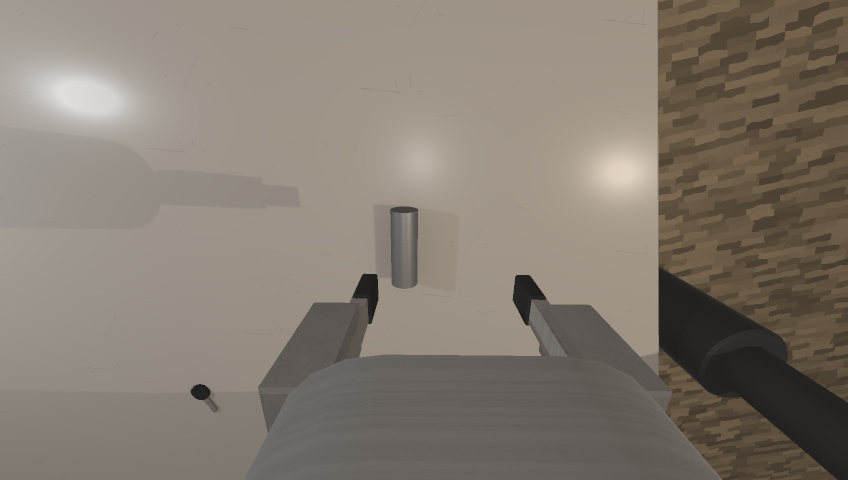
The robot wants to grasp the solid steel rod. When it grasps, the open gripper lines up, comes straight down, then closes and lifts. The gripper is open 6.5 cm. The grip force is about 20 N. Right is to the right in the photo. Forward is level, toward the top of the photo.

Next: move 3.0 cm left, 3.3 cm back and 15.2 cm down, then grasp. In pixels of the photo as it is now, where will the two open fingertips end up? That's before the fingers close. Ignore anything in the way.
[371, 243] and [437, 244]

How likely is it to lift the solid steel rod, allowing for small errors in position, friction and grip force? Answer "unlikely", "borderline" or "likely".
likely

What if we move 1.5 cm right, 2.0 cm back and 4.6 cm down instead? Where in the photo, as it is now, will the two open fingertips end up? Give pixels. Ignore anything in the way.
[413, 281] and [515, 282]

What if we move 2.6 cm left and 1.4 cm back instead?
[327, 311] and [458, 312]
